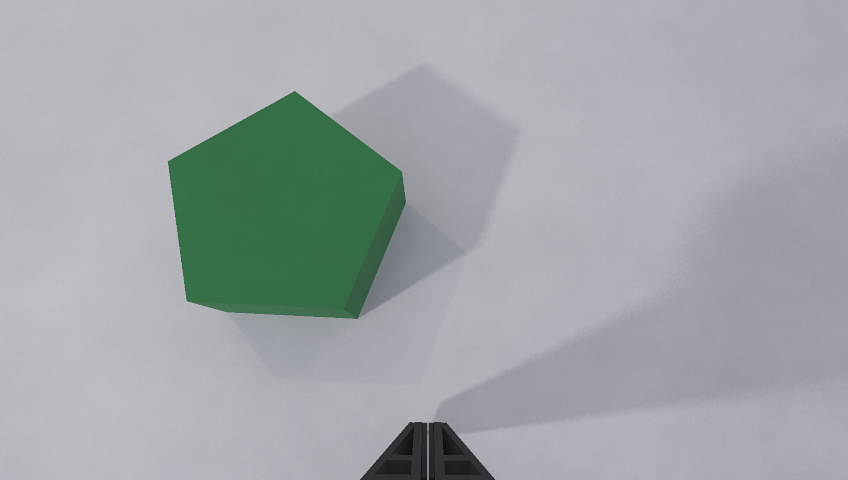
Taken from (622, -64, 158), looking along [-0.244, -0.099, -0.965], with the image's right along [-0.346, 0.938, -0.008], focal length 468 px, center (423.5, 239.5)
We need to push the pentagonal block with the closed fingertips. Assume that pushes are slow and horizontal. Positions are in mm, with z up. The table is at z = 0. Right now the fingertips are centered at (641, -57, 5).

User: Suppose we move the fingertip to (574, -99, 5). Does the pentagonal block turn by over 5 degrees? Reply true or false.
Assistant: true

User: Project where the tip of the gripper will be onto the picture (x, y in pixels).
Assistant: (381, 194)

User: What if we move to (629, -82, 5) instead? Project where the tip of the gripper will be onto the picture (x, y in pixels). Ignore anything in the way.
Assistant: (367, 368)
